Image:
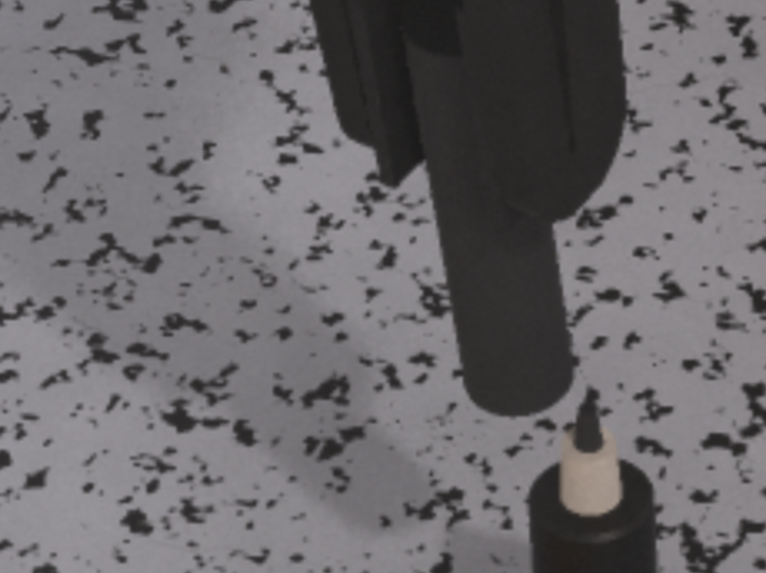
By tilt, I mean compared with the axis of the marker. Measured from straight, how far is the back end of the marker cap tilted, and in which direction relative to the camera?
4.5°, toward the camera
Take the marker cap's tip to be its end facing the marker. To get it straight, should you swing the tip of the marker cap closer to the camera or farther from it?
closer
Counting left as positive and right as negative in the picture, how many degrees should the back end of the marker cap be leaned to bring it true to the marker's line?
-4.0°
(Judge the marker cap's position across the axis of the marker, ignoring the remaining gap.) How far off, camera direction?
4.5 mm too far from the camera.
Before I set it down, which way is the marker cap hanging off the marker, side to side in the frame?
Left
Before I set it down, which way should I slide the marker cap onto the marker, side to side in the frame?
Right
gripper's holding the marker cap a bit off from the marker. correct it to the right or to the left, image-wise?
to the right
